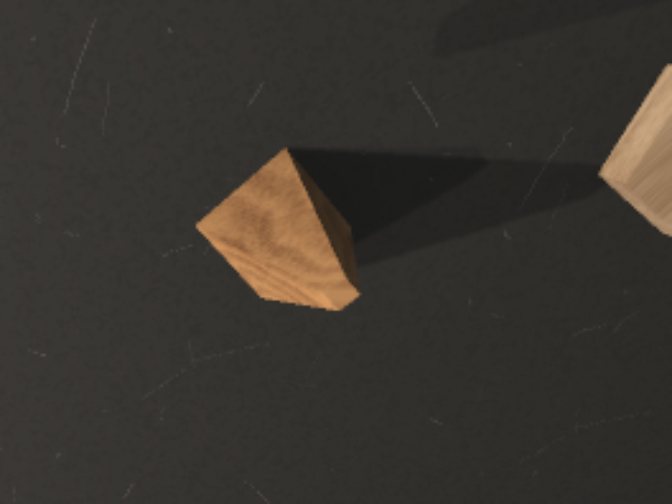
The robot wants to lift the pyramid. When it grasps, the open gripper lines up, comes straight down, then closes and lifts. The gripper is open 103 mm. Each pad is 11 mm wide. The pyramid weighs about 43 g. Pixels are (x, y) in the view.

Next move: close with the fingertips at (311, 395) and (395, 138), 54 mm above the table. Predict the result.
It slips out as the fingers close.
